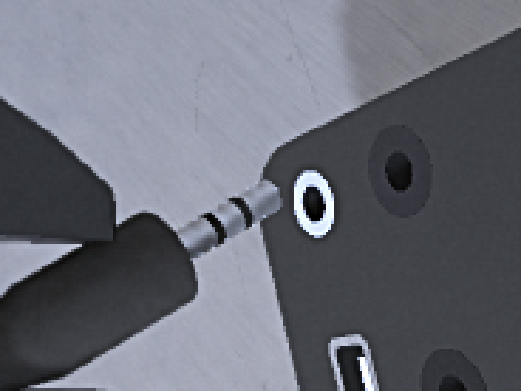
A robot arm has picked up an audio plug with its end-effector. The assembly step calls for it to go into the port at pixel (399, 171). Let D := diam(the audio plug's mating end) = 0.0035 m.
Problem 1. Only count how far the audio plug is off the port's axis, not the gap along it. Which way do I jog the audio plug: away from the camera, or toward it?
toward
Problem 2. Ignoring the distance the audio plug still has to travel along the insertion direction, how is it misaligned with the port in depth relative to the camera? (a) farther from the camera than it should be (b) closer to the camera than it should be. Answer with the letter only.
a
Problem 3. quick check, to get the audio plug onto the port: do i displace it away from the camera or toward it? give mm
toward the camera, 7 mm
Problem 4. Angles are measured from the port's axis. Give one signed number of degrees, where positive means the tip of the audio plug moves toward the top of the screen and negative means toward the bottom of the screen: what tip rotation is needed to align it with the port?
-18
